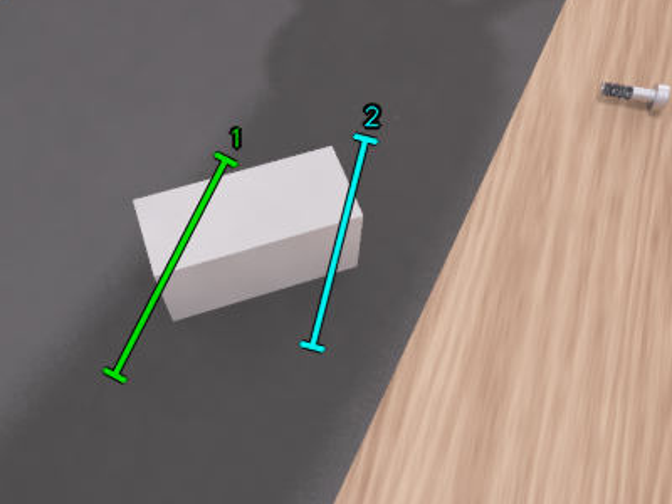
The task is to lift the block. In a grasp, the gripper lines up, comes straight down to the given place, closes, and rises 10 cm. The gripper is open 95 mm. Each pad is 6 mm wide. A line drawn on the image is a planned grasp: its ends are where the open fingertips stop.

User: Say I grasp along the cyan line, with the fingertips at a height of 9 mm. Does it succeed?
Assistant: No
